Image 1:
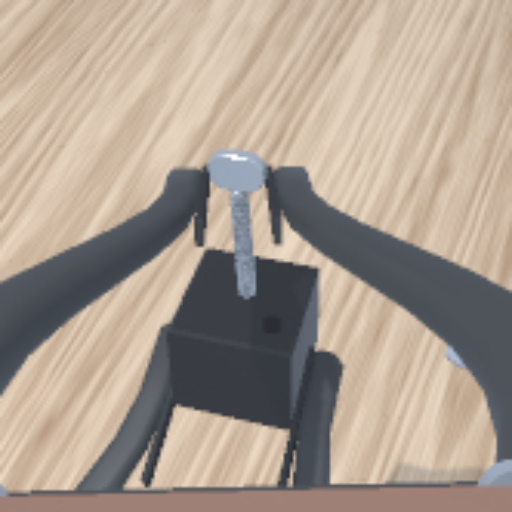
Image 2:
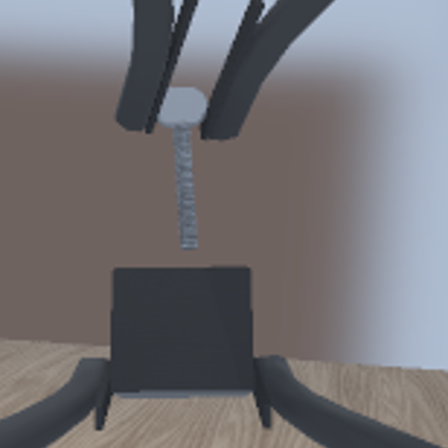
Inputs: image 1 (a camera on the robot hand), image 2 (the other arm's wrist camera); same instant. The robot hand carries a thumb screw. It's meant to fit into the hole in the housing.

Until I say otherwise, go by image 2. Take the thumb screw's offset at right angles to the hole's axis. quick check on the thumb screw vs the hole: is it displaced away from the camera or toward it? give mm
away from the camera, 2.3 mm
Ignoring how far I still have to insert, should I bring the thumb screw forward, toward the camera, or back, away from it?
I should bring it forward.
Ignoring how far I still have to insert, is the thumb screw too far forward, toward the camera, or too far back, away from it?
It's too far back.
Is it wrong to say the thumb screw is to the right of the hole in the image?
Yes
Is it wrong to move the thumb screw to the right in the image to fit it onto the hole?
No
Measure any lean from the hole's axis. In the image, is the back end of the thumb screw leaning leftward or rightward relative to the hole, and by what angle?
Leftward, 3°
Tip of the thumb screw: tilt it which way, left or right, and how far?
3° to the left
